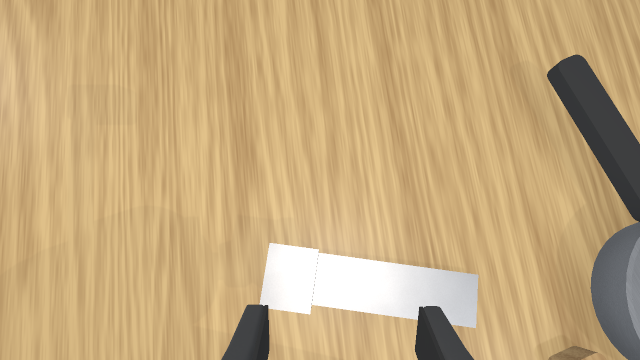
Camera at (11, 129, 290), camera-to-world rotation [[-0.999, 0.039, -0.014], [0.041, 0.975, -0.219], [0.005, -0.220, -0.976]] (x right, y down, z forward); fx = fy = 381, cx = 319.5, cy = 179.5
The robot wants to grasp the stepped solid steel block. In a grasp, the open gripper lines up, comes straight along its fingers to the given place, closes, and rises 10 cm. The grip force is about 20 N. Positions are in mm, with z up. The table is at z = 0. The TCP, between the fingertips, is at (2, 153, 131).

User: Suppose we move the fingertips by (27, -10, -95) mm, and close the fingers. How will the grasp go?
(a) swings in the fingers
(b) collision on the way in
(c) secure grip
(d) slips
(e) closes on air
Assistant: c

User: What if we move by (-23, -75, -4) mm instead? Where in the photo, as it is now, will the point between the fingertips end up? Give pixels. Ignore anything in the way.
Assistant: (384, 146)

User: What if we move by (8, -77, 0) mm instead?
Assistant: (316, 142)

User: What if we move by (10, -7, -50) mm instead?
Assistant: (316, 299)

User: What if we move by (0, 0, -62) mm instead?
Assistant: (335, 309)
